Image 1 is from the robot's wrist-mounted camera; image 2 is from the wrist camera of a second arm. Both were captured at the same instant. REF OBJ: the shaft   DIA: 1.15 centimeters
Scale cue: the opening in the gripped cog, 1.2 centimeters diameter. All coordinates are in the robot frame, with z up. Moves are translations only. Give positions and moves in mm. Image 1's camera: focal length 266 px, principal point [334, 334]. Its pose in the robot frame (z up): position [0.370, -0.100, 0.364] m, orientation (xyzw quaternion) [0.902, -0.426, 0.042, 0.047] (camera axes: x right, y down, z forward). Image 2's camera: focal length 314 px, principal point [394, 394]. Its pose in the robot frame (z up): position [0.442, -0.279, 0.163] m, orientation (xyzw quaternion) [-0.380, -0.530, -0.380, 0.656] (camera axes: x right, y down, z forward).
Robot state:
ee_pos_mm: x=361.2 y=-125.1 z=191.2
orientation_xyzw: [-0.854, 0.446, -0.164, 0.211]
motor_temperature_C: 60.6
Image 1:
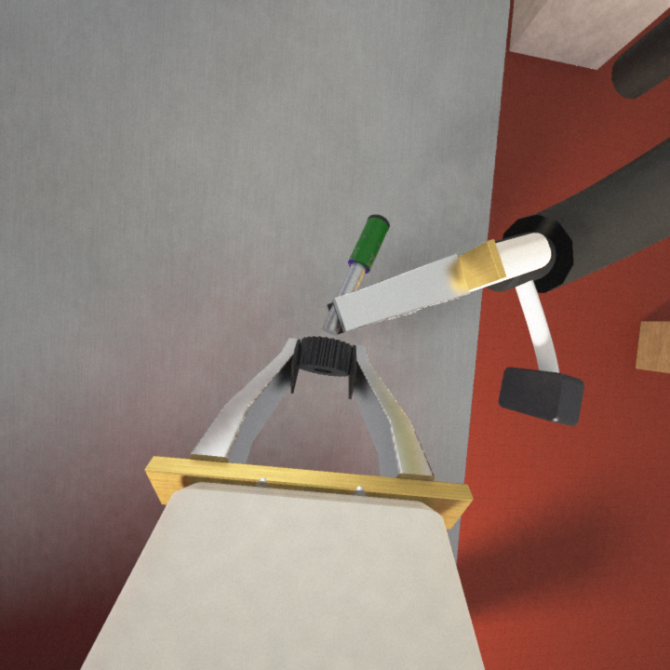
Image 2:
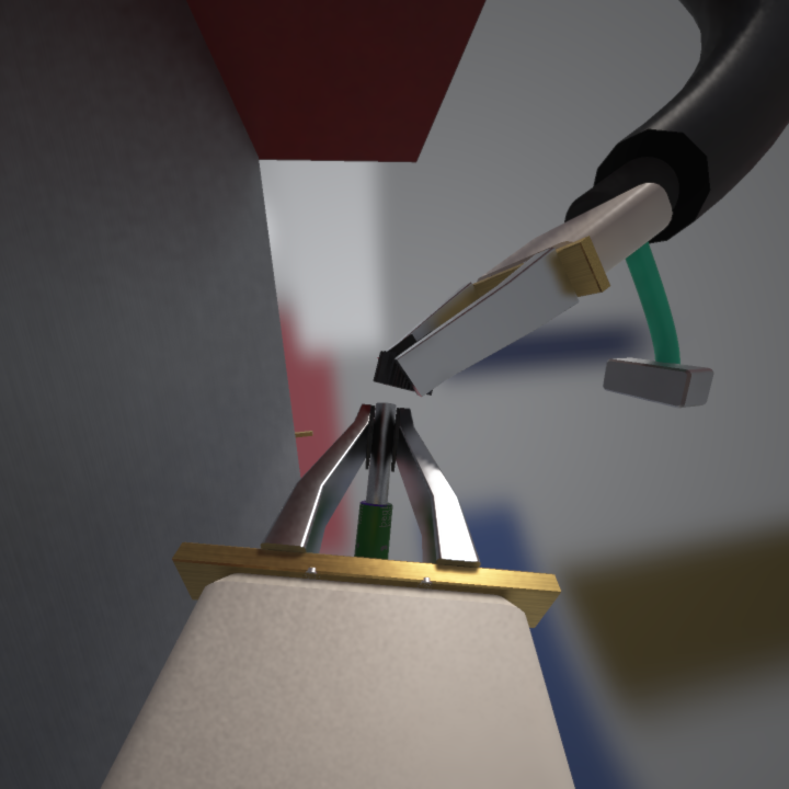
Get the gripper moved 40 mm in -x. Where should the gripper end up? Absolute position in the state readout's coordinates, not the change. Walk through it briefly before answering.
Now at x=361.2 y=-125.1 z=191.2
Move by x=-40.0 y=0.0 z=0.0
x: 361.2 - 40.0 = 321.2
y: -125.1 + 0.0 = -125.1
z: 191.2 + 0.0 = 191.2
=> x=321.2 y=-125.1 z=191.2
